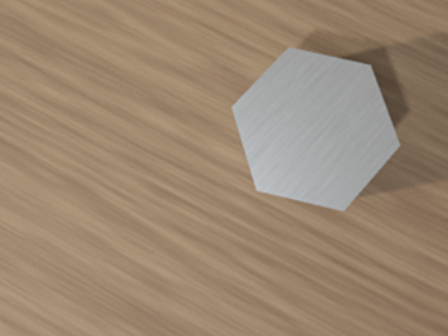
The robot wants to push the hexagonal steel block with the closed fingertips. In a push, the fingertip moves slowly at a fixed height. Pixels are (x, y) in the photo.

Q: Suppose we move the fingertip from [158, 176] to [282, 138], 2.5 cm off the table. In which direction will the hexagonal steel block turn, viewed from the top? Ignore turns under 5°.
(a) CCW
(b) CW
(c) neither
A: c
